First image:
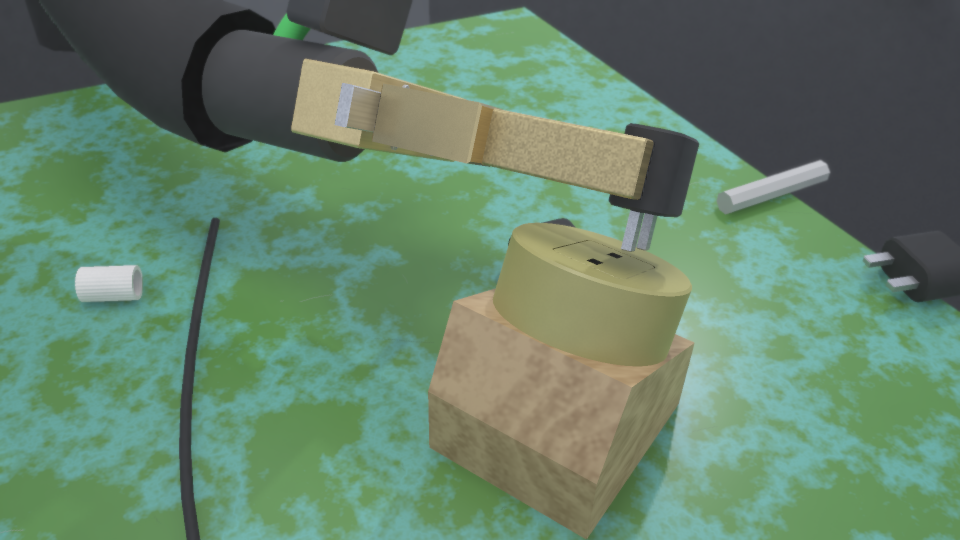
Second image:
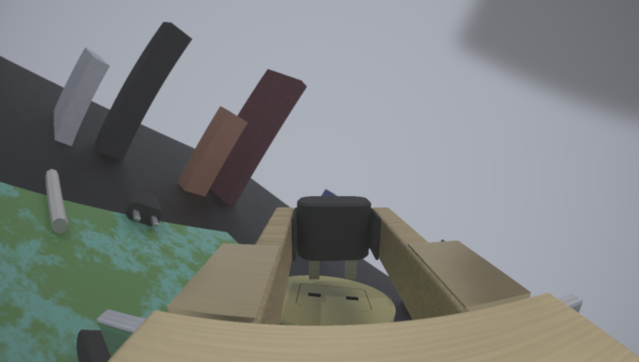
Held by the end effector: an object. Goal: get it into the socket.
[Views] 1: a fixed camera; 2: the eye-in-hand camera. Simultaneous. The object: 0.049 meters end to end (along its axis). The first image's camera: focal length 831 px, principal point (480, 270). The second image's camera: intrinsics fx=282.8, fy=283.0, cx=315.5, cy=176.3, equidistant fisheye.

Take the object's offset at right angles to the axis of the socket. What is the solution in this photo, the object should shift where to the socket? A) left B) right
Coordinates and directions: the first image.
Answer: A
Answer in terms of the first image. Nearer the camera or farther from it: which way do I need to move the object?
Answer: Farther from it.
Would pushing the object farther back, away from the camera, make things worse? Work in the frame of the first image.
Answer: No
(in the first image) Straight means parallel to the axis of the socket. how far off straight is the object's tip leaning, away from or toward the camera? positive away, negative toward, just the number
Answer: -8°
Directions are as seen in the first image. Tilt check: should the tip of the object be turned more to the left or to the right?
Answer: left
